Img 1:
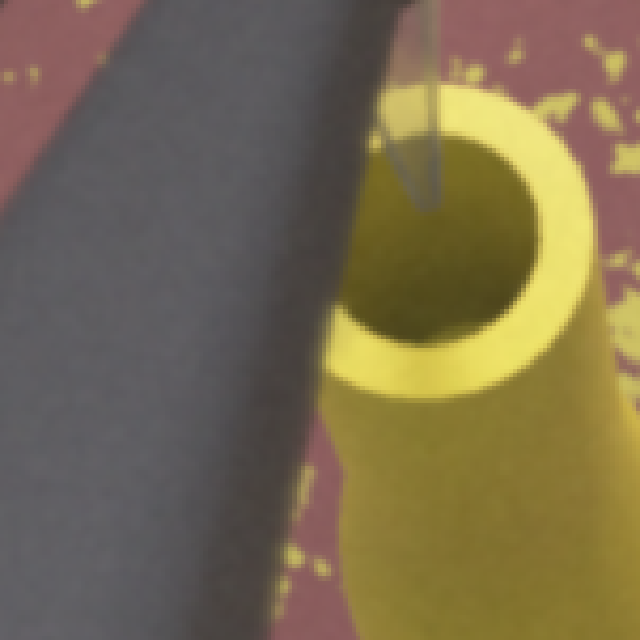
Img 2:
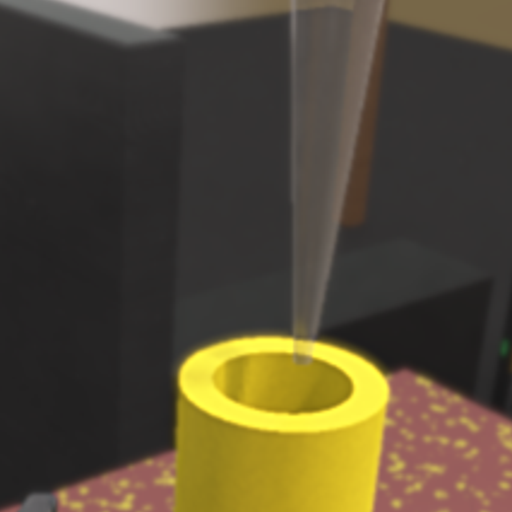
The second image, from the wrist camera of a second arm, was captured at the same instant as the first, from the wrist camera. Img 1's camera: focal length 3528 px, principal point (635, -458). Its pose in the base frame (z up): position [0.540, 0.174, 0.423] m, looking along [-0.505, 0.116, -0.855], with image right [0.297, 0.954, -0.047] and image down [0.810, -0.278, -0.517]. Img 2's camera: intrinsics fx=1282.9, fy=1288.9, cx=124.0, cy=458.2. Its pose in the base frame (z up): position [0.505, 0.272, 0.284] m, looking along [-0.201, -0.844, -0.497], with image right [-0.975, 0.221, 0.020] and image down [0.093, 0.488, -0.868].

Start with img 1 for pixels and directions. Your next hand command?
It's lined up and straight, so slide it straight in.
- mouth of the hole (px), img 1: (429, 237)
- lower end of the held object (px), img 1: (427, 199)
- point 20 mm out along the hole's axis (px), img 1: (392, 103)
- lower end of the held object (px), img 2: (302, 361)
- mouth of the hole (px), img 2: (283, 381)
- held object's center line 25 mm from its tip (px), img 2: (330, 73)
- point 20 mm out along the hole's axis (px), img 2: (302, 161)
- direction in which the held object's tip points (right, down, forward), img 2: [-0.02, 0.87, 0.50]
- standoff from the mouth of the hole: 2 mm
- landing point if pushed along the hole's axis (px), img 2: (299, 382)
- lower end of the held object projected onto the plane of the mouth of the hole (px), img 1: (431, 212)
